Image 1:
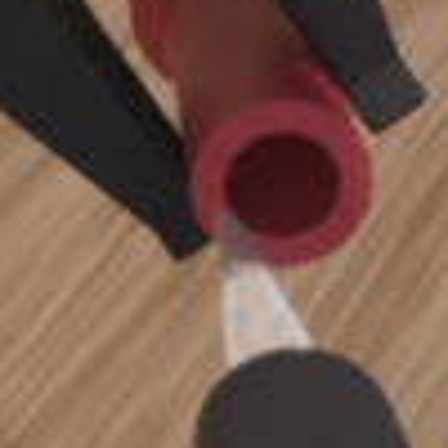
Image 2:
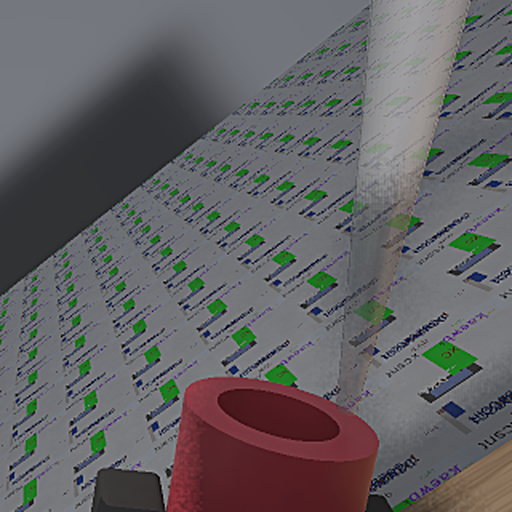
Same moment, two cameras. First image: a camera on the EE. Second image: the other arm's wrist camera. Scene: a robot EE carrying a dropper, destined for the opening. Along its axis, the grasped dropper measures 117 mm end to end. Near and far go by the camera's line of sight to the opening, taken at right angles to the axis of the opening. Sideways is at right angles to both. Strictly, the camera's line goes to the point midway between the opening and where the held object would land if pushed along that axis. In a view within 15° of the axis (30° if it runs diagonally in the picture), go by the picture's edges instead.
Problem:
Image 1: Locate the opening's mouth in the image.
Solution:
(282, 185)
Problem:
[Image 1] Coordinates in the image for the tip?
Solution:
(225, 216)
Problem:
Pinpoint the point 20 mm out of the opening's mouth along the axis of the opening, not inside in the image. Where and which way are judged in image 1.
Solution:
(308, 271)
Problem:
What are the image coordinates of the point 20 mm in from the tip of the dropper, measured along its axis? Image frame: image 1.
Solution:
(247, 285)
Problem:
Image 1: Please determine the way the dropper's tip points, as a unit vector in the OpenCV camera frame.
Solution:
[0.07, -0.24, 0.97]
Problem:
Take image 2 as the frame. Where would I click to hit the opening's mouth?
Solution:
(276, 412)
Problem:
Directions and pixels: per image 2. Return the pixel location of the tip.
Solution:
(346, 410)
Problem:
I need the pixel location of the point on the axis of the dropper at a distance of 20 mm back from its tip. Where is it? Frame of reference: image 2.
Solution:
(382, 209)
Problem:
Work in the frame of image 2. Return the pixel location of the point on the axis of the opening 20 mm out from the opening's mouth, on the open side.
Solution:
(312, 215)
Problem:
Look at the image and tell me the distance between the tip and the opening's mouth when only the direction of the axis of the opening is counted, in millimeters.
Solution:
2
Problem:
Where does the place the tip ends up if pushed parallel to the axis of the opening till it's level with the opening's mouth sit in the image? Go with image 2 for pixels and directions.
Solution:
(343, 425)
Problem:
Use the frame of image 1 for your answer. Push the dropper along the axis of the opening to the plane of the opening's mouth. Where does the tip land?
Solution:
(224, 210)
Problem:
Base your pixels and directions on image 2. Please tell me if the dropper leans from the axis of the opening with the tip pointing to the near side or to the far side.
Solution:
far side
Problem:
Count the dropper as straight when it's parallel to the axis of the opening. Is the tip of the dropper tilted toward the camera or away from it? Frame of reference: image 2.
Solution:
away
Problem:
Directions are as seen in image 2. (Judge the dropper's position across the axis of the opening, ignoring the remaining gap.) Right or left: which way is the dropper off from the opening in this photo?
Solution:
It's off to the right.
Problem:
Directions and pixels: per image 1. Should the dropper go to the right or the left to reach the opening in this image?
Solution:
The right
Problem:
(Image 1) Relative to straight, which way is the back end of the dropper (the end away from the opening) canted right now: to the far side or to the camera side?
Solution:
Camera side
